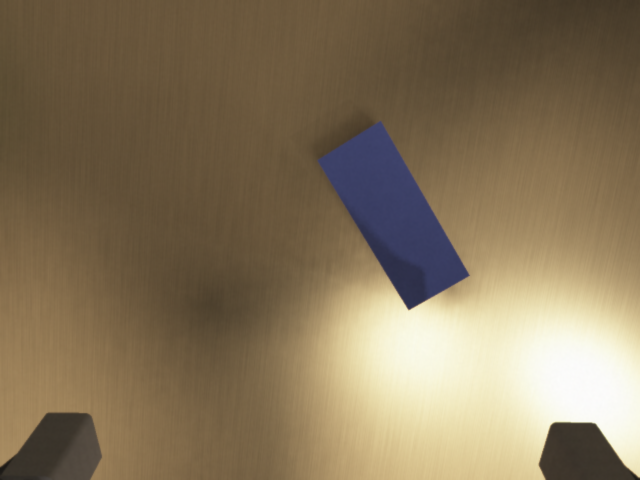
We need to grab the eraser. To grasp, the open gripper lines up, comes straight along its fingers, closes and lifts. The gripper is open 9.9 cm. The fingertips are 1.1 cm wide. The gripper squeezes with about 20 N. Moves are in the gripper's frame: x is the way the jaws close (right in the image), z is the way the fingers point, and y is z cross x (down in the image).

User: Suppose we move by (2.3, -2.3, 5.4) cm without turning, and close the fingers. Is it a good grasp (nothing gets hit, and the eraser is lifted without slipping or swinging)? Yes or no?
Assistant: Yes

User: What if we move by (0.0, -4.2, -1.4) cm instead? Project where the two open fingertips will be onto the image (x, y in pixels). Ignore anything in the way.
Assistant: (10, 311) and (636, 322)

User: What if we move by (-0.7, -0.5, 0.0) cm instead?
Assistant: (62, 417) and (516, 426)
